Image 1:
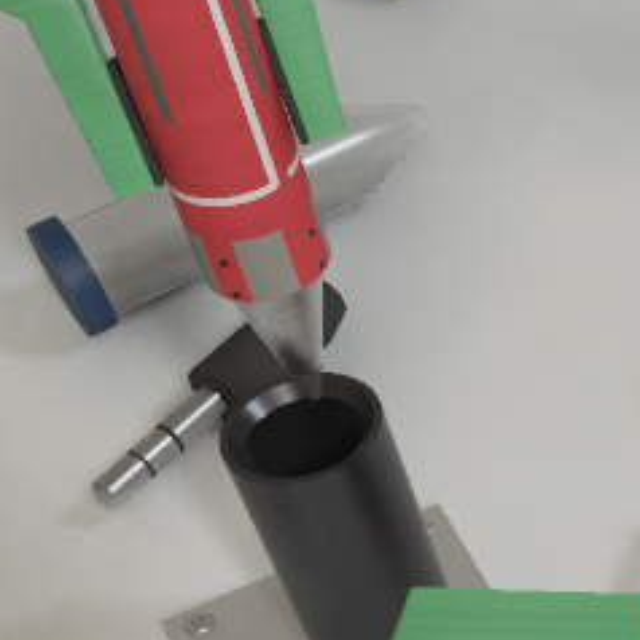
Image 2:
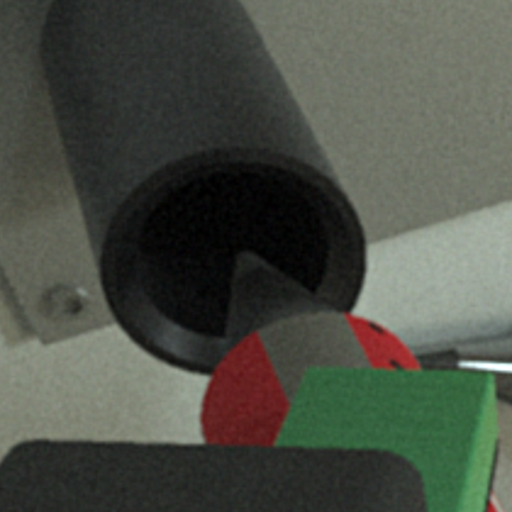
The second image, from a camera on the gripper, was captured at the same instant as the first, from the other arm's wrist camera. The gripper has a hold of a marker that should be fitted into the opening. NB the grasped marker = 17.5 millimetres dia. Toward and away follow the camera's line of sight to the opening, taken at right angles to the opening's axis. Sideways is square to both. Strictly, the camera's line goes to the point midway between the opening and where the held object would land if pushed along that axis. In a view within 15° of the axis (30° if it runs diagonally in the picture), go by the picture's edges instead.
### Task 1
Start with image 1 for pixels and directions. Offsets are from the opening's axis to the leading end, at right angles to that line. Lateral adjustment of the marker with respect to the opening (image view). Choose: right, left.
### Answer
Left

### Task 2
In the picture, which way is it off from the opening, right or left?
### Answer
right

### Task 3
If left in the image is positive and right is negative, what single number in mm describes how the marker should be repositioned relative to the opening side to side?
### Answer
+4 mm

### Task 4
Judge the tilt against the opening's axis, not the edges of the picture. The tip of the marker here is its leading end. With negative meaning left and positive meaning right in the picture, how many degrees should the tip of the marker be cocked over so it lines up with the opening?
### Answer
2°

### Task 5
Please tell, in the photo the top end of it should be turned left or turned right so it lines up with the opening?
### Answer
left
